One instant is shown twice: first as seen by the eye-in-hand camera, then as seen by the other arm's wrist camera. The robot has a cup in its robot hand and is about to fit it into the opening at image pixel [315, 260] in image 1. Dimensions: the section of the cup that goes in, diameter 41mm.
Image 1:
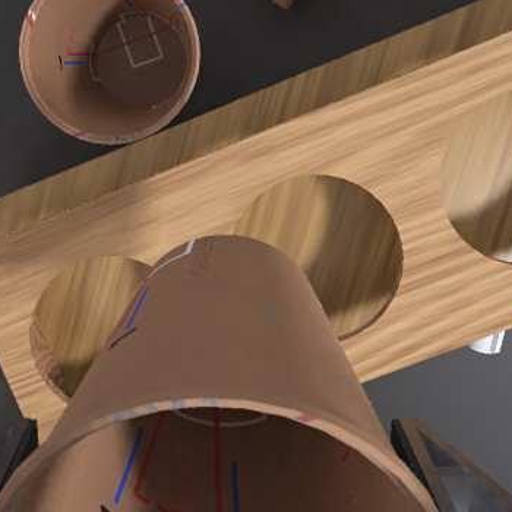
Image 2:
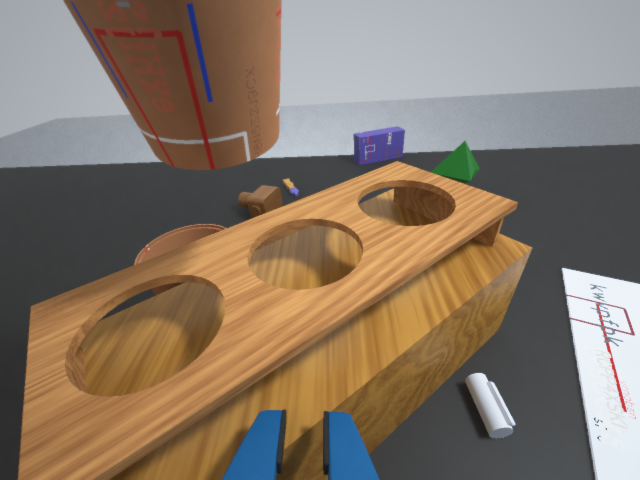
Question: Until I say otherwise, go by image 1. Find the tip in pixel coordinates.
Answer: (225, 319)
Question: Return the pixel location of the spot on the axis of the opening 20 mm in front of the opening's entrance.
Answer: (322, 278)
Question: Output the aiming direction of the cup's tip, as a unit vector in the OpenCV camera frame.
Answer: [0.04, -0.30, 0.95]
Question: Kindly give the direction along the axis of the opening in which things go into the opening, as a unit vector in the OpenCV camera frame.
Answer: [0.05, -0.12, 0.99]
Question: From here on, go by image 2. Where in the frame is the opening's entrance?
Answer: (305, 248)
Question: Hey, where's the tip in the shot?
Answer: (217, 136)
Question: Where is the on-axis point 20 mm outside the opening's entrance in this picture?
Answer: (300, 210)
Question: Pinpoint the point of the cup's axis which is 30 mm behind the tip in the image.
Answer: (190, 29)
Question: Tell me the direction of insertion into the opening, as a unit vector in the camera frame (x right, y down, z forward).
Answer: [0.07, 0.81, 0.58]
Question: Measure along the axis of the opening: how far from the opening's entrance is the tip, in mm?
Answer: 54 mm
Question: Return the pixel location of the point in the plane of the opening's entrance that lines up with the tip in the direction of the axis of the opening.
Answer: (250, 260)
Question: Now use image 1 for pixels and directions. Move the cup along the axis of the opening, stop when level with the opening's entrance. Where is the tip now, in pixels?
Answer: (231, 261)
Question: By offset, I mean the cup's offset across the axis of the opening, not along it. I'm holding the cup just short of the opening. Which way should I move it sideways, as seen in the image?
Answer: Right.
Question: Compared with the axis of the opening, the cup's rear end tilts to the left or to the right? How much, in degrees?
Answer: Right, 1°
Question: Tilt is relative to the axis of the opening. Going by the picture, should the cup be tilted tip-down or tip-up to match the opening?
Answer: tip-down
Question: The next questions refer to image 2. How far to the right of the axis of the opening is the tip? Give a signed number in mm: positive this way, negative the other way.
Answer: -25
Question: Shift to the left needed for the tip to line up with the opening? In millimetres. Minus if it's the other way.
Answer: -25
